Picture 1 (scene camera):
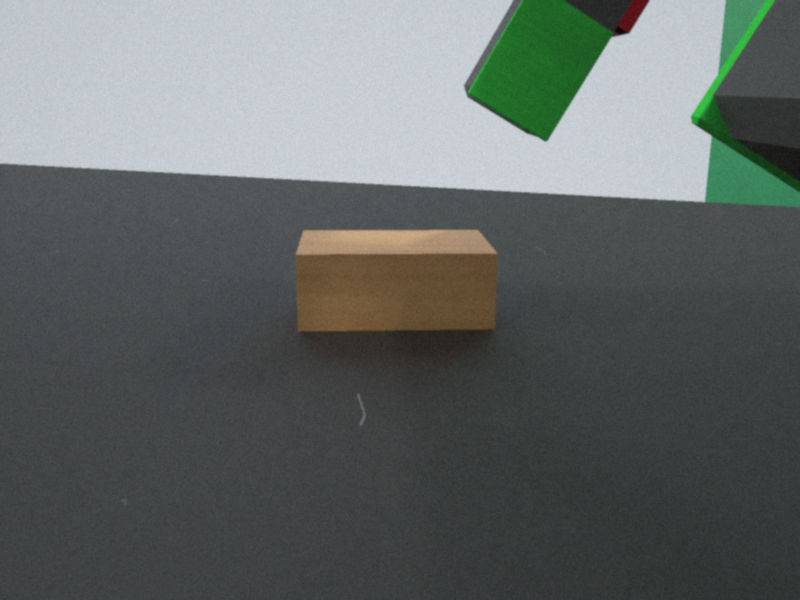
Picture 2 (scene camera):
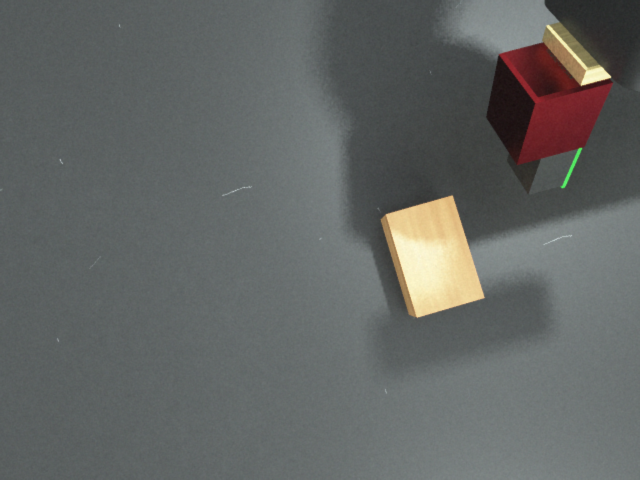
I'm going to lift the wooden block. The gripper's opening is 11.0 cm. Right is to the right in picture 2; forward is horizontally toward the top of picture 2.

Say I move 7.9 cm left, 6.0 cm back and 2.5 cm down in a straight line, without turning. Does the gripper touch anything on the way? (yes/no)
no
